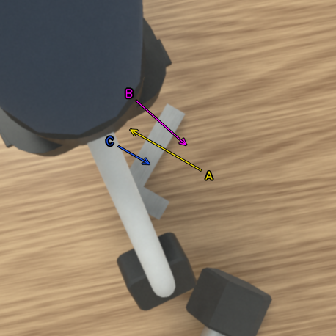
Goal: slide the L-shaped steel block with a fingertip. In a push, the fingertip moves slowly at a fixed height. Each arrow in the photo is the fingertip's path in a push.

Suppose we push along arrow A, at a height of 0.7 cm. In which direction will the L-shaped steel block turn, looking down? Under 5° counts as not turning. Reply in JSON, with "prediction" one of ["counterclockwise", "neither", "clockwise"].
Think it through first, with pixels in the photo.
The push goes from (200, 170) to (130, 129).
In the photo, it goes mostly left.
The center of mass is at (150, 165).
The push's line passes above the center of mass.
Pushing left, above the center of mass, turns it counterclockwise.
Answer: {"prediction": "counterclockwise"}
